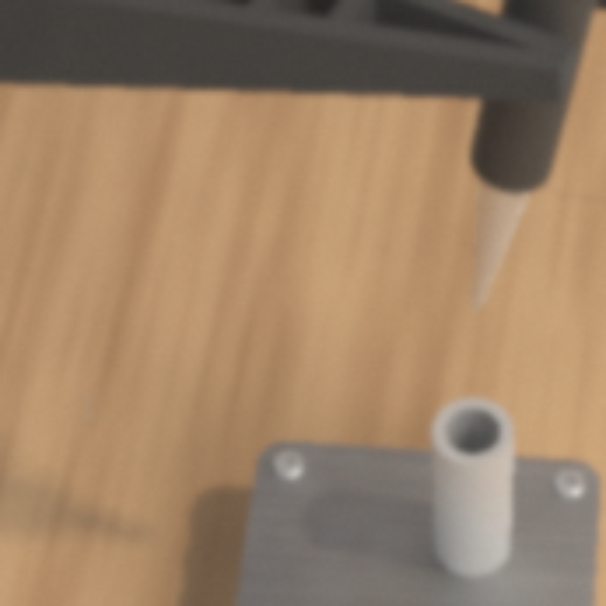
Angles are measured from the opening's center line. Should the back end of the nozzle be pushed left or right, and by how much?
Left, 8.5°
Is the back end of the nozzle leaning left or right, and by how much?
Right, 8.5°
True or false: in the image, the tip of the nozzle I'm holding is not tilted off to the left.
False
